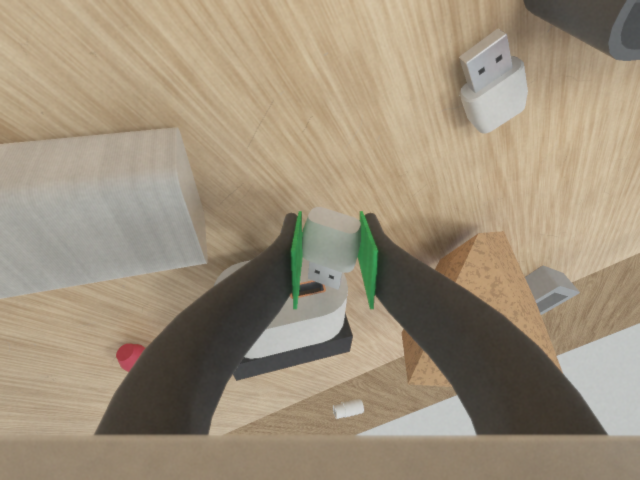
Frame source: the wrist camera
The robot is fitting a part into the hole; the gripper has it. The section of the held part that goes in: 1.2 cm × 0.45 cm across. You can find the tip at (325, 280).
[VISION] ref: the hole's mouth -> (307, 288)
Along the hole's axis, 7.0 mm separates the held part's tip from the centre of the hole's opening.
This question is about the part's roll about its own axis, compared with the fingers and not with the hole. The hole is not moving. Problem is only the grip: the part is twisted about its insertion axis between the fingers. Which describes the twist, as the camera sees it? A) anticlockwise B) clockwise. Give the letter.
B
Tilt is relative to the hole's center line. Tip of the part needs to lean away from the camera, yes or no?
Yes
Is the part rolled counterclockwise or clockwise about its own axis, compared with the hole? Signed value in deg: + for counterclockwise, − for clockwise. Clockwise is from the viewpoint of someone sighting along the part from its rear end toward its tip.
-36
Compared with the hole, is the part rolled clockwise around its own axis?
Yes
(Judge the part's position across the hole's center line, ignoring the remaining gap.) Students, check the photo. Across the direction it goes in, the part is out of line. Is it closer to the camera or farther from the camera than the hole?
Closer
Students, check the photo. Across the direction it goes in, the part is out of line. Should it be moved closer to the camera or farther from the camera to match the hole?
Farther
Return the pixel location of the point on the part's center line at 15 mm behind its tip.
(329, 251)
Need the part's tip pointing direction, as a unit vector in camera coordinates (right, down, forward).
[-0.09, 0.71, 0.70]
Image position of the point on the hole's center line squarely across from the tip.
(306, 278)
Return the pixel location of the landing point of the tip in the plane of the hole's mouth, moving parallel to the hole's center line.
(324, 290)
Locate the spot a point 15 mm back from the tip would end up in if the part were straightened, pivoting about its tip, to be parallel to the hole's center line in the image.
(325, 255)
